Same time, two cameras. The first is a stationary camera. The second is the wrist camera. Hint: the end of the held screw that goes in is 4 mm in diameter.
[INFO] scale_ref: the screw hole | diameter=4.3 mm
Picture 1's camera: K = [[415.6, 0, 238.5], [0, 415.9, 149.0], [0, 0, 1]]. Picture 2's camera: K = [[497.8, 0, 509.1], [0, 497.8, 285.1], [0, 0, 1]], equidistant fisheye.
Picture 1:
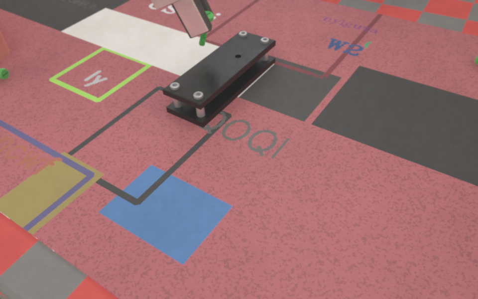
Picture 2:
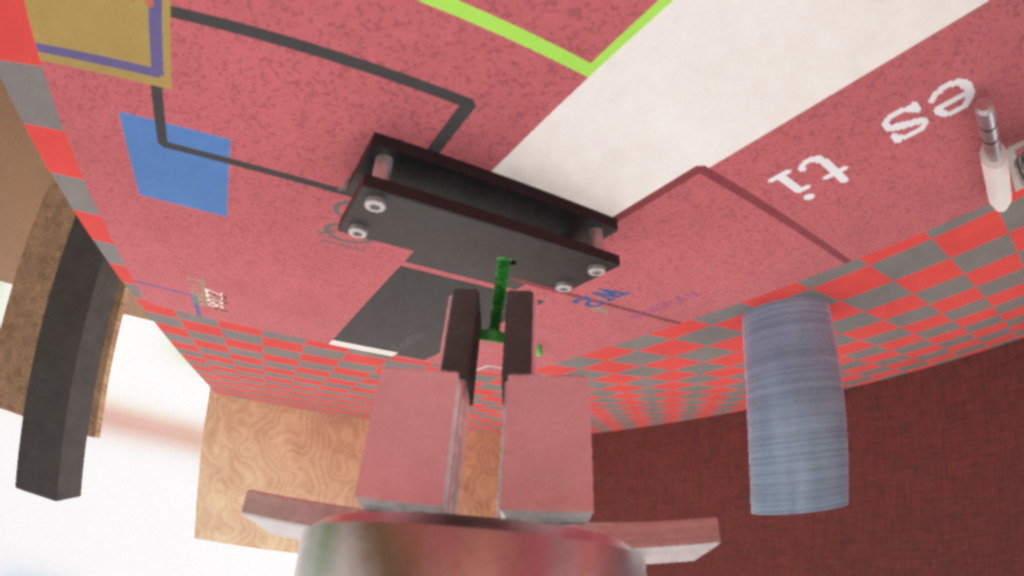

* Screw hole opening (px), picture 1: (238, 56)
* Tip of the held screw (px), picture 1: (201, 44)
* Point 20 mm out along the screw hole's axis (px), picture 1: (236, 28)
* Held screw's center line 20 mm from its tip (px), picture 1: (207, 18)
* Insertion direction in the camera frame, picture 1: [0.04, 0.72, 0.69]
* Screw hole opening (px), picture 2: (509, 262)
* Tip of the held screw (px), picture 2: (504, 258)
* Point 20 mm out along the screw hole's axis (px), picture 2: (507, 321)
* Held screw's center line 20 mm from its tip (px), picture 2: (494, 331)
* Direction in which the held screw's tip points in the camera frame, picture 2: [0.14, -0.99, 0.09]
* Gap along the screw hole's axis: 10 mm
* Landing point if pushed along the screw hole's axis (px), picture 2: (506, 228)
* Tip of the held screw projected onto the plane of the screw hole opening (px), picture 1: (203, 57)
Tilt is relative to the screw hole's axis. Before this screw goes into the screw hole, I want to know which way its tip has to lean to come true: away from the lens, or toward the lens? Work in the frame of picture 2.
Away from the lens
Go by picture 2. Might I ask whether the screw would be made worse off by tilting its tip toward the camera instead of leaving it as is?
Yes
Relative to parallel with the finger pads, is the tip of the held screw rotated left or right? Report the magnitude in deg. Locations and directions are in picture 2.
Right, 6°
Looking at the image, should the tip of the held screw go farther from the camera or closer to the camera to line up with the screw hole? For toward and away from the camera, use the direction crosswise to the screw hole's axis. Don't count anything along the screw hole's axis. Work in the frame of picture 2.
Farther
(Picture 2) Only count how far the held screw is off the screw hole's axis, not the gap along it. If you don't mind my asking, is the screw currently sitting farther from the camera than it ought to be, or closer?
closer
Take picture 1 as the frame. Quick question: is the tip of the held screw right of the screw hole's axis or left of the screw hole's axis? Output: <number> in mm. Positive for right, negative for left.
-23
